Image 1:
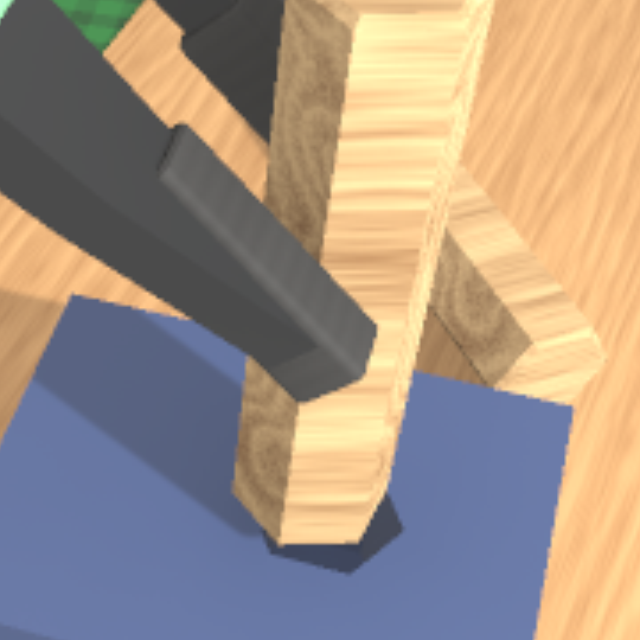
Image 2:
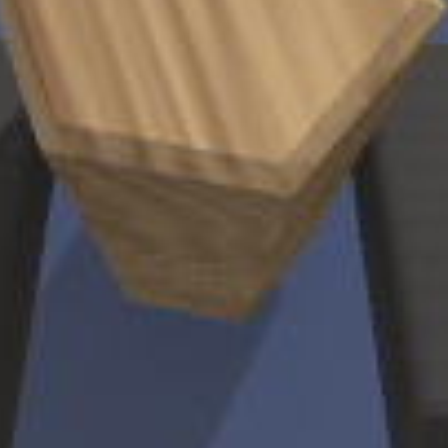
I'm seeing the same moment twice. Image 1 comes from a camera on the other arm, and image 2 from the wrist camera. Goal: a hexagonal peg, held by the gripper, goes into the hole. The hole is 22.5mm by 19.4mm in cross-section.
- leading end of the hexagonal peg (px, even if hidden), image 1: [308, 495]
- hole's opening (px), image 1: [325, 511]
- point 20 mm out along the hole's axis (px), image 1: [341, 417]
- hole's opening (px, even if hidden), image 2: [202, 190]
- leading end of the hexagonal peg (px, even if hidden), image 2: [202, 213]
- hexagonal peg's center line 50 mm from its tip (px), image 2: [202, 113]
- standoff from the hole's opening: 2.6 mm
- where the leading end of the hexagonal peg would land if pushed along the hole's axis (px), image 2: [202, 217]
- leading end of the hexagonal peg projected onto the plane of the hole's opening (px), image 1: [306, 506]
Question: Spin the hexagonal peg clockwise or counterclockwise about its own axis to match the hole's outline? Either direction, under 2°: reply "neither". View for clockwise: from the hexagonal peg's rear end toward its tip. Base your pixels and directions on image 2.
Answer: clockwise
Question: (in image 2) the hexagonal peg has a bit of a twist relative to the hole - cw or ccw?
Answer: ccw
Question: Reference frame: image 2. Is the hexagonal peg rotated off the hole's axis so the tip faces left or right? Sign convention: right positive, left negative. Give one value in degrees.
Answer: 0
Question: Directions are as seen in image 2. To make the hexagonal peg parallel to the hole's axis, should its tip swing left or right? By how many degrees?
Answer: 0°
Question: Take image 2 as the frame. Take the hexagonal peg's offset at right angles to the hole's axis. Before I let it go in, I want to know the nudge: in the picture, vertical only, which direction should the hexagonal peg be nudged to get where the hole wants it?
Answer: Up
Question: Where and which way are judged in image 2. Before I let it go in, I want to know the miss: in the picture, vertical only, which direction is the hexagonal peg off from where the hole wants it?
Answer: Down
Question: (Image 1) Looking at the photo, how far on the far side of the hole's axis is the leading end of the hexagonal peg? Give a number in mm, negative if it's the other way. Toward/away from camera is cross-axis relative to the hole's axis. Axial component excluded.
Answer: 0.2
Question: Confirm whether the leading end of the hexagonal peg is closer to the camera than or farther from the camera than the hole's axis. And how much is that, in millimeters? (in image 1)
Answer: farther, 0.2 mm
